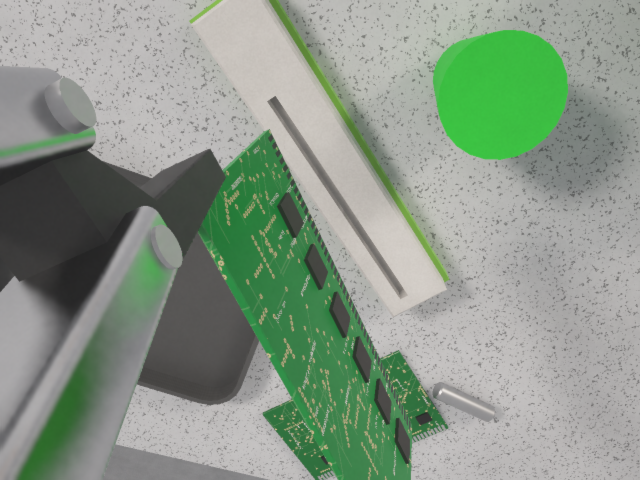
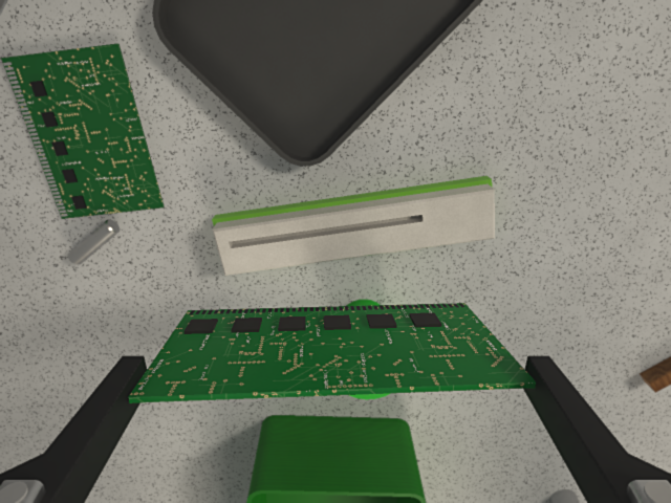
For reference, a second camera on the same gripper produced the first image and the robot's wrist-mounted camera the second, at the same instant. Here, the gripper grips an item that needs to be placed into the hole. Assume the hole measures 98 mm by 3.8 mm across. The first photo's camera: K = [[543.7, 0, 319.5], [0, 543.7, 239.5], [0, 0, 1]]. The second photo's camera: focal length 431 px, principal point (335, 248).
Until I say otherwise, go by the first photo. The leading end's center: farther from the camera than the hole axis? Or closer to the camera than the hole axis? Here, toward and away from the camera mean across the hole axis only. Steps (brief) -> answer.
The first photo: leading end at (345, 293), hole at (342, 205)
The second photo: leading end at (328, 308), hole at (325, 231)
Let g be the gap along the axis, d the offset away from the first photo's camera, and s the offset to the right in the first photo
s ≈ 0.2 mm
In the first photo it looks 23.6 mm out along the axis: 0.36 g + 0.93 d = 23.6
In the second photo it looks 26.5 mm out along the axis: 0.35 g - 0.31 d + 0.88 s = 26.5
Solving: g = 72.7 mm, d = -2.8 mm
Answer: Closer
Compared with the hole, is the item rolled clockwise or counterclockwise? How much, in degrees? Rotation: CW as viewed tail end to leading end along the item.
Clockwise, 8°
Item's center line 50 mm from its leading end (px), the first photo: (312, 428)
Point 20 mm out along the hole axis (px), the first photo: (343, 225)
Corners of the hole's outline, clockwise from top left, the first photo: (267, 102), (276, 96), (407, 294), (399, 298)
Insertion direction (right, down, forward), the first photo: [0.03, -0.41, 0.91]
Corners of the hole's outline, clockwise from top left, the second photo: (229, 241), (421, 214), (422, 221), (231, 248)
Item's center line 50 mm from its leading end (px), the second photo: (337, 392)
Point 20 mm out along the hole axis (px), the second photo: (324, 247)
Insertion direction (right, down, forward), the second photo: [-0.01, -0.39, 0.92]
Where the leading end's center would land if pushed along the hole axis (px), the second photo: (329, 233)
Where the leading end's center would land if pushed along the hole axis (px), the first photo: (343, 199)
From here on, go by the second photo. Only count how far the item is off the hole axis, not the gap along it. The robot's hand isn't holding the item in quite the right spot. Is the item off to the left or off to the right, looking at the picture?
It's off to the right.
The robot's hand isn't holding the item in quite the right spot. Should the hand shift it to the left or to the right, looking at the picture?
It should shift it to the left.
